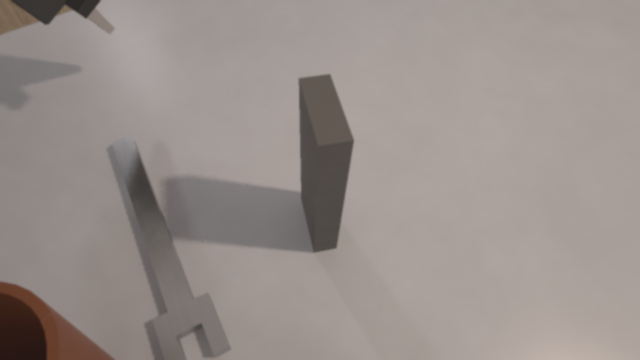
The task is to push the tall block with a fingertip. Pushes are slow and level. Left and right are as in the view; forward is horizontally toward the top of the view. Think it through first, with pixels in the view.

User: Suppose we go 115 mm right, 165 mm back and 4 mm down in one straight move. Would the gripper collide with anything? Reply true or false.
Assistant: Path of the gripper's tip: (110, 29) to (245, 246)
Height above the table: 48 mm to 44 mm
Nothing is in the way.
Answer: false
